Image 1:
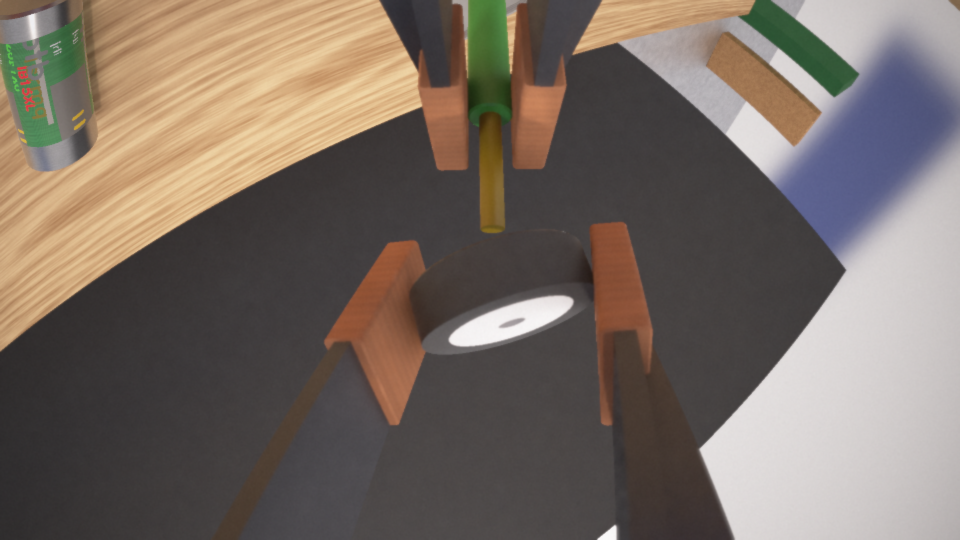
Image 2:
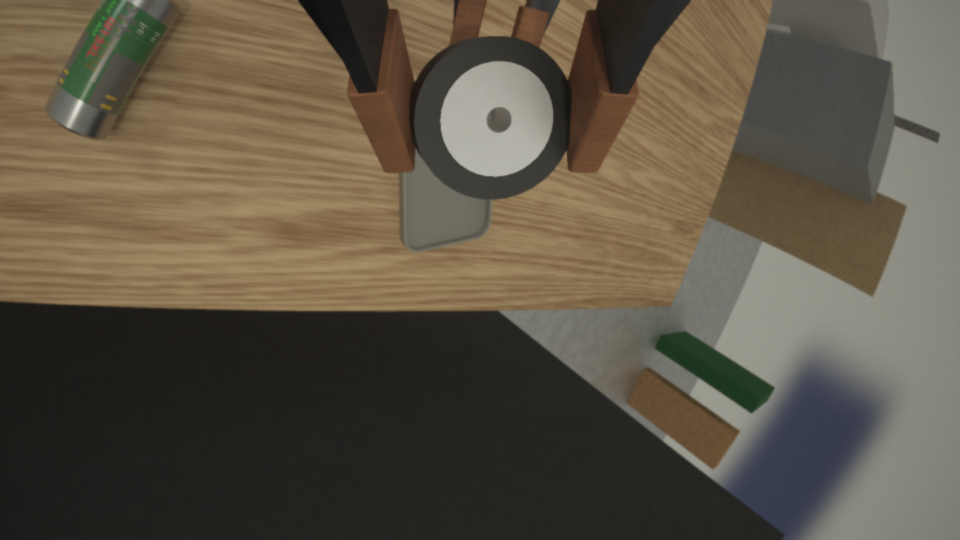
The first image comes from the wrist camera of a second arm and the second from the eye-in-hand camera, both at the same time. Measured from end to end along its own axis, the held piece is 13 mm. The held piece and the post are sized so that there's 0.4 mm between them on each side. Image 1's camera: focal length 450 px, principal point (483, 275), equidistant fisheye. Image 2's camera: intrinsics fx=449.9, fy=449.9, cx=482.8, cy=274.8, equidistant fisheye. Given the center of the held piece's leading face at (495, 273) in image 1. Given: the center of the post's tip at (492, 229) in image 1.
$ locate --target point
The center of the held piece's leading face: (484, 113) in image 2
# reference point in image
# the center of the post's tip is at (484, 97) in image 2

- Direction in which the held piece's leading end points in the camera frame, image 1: [-0.28, -0.89, 0.35]
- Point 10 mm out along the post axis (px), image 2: (484, 102)
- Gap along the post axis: 10.9 mm
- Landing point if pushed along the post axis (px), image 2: (484, 106)
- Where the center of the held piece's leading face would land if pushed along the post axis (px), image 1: (494, 232)
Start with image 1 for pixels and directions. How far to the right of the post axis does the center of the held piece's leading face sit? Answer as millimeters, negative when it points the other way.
+0.5
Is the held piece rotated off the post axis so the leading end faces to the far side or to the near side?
Far side
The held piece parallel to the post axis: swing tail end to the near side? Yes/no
No
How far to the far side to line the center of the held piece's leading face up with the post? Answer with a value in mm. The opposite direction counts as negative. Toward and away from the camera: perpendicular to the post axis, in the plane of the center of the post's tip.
-2.9
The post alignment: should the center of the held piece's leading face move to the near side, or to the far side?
Near side
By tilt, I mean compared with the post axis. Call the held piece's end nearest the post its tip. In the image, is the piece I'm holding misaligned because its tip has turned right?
No
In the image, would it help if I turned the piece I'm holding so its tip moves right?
Yes
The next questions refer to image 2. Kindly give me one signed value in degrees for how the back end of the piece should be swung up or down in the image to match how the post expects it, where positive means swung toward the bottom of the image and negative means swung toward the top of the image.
+3°
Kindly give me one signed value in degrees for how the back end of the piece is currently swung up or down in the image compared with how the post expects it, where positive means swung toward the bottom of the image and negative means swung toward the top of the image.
-3°
